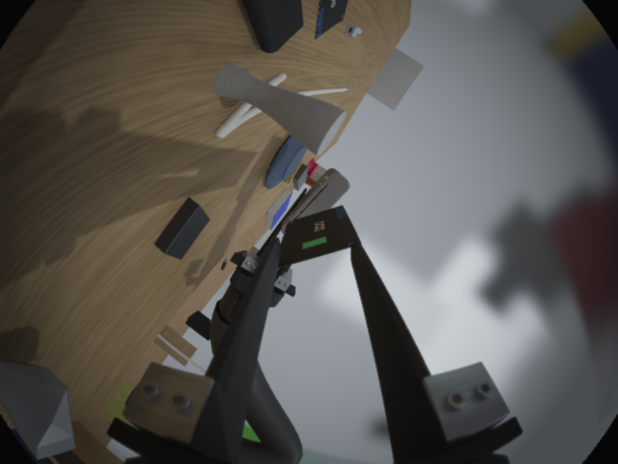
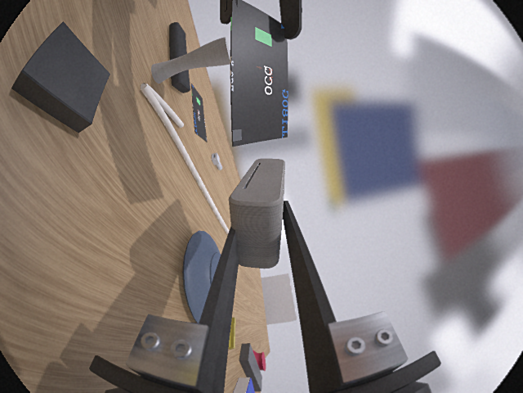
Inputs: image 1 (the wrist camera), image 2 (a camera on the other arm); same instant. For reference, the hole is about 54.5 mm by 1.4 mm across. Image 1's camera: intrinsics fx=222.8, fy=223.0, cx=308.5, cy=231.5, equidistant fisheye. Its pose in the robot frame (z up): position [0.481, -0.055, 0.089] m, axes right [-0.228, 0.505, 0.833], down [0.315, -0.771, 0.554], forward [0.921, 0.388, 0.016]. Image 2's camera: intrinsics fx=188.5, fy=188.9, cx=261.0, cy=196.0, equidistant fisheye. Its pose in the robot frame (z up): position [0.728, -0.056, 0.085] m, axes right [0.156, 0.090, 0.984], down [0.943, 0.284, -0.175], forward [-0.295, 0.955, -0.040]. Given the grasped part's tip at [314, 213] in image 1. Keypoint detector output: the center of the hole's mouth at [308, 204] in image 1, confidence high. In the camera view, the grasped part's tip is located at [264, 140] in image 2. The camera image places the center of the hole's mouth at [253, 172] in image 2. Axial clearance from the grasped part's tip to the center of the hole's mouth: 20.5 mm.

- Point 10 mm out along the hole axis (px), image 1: [308, 206]
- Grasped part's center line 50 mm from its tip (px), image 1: [315, 233]
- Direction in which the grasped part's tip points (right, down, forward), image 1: [0.02, -0.36, 0.93]
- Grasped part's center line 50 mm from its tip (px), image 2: [264, 60]
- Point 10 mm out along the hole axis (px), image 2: [253, 157]
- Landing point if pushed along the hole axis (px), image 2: [264, 172]
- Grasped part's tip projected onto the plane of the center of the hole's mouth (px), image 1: [314, 208]
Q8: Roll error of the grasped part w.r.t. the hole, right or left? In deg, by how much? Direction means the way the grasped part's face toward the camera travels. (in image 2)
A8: Left, 30 degrees
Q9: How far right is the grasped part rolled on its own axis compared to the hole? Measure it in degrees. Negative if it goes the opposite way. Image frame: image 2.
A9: -30
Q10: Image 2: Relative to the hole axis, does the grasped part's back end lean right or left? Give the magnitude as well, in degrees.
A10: 0 degrees
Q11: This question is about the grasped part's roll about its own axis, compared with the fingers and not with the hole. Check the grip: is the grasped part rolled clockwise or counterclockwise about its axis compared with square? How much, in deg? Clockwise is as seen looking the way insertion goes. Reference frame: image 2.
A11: Counterclockwise, 18 degrees
